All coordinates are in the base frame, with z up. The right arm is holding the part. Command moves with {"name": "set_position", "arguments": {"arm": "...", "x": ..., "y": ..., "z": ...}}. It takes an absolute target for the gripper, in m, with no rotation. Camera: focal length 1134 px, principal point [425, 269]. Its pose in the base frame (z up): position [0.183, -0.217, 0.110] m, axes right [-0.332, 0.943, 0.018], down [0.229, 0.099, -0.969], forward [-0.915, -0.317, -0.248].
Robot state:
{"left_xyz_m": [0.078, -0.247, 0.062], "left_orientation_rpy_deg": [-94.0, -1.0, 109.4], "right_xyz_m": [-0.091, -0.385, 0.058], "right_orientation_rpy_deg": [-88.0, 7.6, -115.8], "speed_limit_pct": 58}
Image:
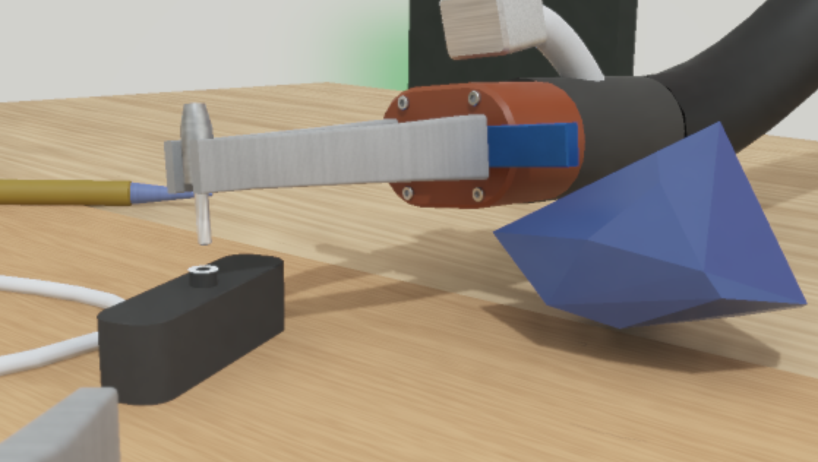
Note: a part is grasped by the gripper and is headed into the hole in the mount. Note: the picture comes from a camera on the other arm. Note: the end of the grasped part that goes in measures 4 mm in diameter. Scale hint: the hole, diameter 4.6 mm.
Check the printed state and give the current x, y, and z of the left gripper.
[0.078, -0.247, 0.062]
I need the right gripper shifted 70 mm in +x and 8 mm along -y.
{"name": "set_position", "arguments": {"arm": "right", "x": -0.021, "y": -0.393, "z": 0.058}}
